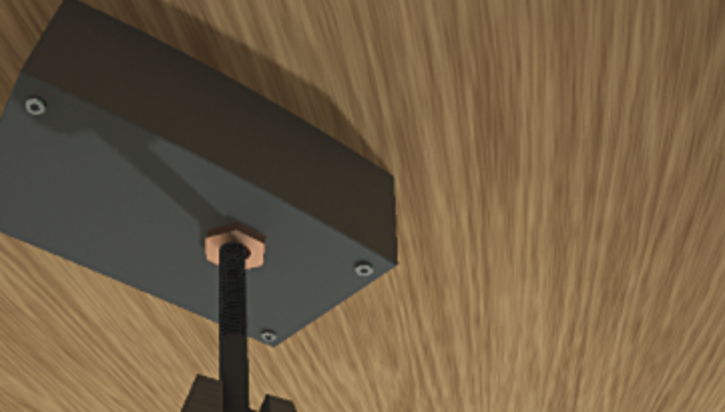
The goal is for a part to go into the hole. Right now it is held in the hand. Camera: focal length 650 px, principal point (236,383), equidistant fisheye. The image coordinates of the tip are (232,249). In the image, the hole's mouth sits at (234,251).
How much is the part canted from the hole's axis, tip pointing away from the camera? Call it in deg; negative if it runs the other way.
-2
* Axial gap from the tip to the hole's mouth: 0.5 mm
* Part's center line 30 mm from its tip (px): (233,372)
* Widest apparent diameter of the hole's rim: 32 px
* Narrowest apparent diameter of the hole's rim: 20 px
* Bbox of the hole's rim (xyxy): [219, 241, 250, 261]
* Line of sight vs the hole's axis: 51°
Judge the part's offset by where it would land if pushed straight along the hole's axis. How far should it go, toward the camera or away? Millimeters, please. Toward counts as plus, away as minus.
-1.5 mm
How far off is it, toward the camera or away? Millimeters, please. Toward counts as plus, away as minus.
+1.5 mm
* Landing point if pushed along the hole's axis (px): (232,247)
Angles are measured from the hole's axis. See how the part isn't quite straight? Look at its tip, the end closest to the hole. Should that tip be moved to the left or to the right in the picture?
Right
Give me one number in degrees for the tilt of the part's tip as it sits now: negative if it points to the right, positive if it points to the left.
+7°
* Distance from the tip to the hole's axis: 1.6 mm
